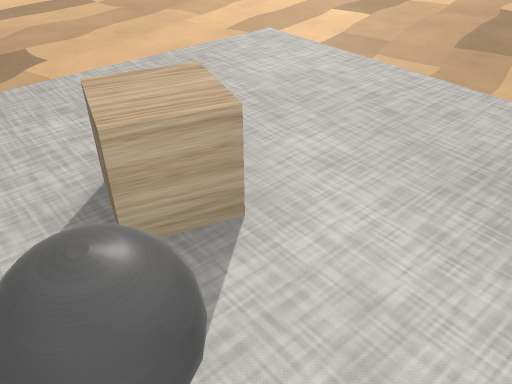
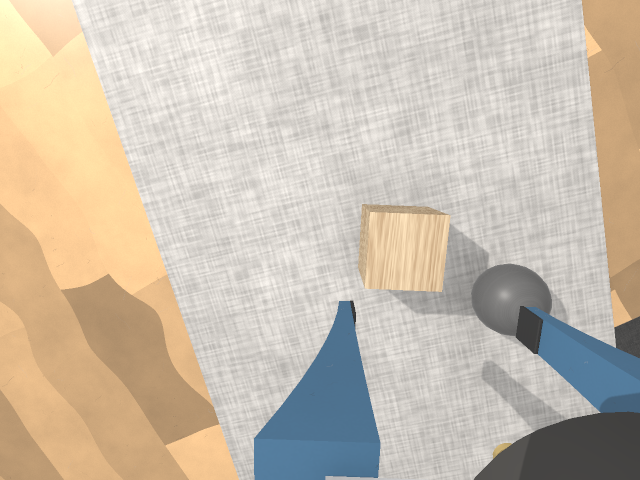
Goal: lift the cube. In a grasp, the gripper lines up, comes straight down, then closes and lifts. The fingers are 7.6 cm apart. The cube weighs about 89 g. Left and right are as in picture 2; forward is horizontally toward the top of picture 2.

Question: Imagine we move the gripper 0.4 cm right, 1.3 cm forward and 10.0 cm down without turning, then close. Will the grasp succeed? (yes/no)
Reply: yes

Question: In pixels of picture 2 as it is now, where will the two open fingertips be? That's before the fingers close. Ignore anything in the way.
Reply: (347, 244) and (451, 247)

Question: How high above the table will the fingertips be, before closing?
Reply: 3.2 cm
